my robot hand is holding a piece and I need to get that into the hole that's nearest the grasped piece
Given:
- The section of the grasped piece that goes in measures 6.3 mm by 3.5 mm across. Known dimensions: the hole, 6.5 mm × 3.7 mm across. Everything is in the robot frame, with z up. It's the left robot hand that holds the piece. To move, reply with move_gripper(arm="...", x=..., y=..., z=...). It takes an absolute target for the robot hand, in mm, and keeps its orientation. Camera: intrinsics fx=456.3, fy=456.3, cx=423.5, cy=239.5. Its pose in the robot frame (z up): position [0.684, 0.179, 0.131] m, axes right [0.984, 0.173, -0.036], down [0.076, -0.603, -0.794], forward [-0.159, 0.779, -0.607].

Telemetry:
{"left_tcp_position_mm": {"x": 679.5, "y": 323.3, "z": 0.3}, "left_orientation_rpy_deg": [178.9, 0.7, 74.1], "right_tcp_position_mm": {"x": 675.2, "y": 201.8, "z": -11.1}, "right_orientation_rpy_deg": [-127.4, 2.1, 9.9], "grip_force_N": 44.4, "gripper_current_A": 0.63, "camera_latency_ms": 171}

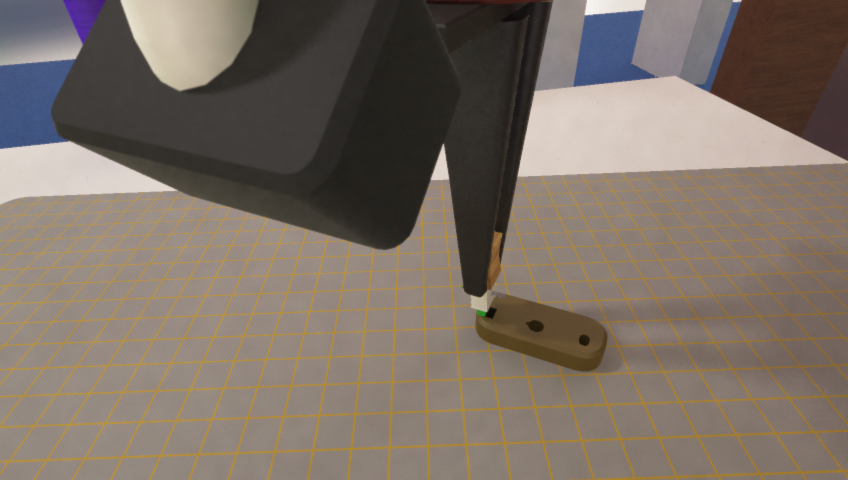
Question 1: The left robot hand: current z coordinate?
0.3 mm
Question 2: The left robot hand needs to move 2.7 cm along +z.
move_gripper(arm="left", x=679.5, y=323.3, z=27.3)
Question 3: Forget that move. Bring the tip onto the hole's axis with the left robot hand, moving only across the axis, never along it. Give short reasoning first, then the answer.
Now at {"x": 679.5, "y": 323.3, "z": 0.3}
Move by {"x": 3.4, "y": 0.4, "z": 0.0}
x: 679.5 + 3.4 = 682.9
y: 323.3 + 0.4 = 323.7
z: 0.3 + 0.0 = 0.3
Final answer: move_gripper(arm="left", x=682.9, y=323.7, z=0.3)
